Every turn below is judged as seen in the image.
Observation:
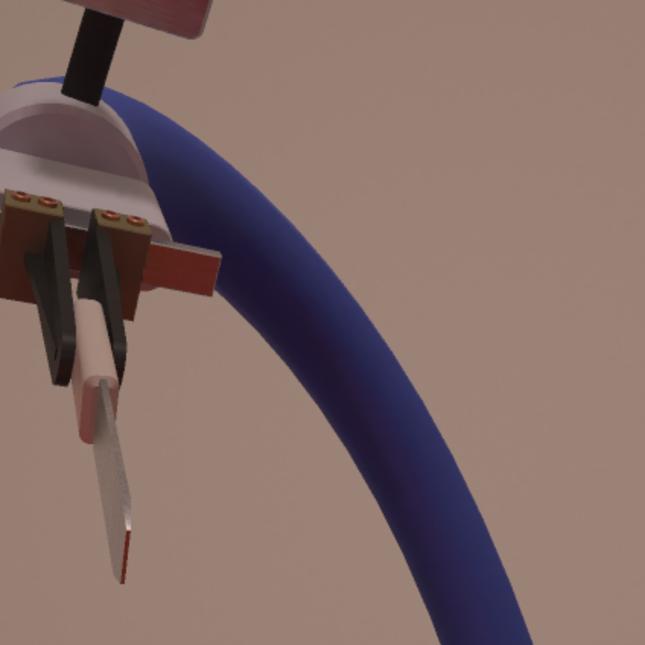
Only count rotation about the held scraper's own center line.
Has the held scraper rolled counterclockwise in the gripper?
Yes
